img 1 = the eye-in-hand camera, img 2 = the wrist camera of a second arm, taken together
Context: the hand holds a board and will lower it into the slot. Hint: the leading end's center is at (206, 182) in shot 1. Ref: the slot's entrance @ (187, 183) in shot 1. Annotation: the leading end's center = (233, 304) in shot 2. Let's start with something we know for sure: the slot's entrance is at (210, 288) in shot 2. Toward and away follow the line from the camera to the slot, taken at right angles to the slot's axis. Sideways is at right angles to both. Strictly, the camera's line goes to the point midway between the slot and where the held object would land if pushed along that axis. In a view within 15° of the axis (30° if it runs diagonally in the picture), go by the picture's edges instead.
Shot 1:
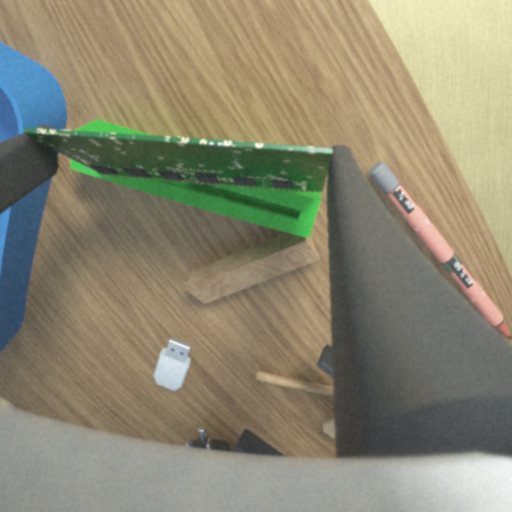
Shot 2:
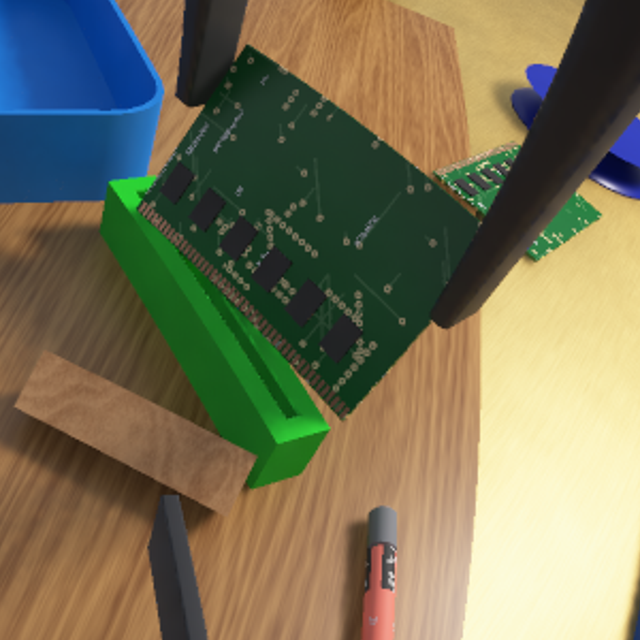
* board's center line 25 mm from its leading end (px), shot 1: (192, 168)
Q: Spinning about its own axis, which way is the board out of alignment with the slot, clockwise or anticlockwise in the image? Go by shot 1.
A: It's out anticlockwise.
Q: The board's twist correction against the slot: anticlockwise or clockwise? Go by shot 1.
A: The twist correction is clockwise.
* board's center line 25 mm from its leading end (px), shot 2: (285, 236)
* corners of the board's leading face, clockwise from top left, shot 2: (139, 213), (142, 214), (338, 415), (336, 415)
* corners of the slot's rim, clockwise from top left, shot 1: (85, 148), (300, 210), (297, 219), (84, 157)
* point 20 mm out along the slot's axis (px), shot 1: (173, 201)
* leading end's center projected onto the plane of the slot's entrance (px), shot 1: (207, 181)
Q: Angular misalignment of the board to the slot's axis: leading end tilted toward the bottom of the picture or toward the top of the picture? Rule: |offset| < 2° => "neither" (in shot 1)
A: down
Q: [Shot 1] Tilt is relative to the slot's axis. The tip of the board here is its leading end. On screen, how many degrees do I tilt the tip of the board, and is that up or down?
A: 29°, up
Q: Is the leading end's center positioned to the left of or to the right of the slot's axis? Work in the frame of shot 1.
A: right
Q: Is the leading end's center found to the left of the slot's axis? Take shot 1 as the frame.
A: no
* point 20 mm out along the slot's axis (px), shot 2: (227, 236)
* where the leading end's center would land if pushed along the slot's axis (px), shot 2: (232, 305)
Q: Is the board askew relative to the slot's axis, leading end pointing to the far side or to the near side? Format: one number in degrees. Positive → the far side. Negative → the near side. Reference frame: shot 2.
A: -25
